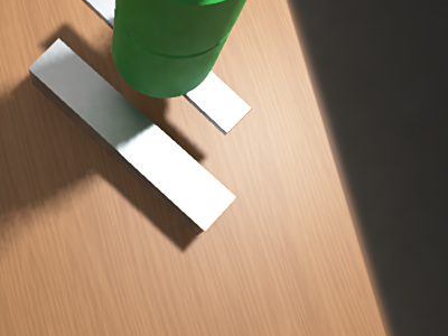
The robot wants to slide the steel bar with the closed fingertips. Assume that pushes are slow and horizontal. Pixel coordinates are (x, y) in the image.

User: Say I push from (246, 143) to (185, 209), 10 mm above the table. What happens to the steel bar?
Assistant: It slides, and turns clockwise by about 20° (seen from above).
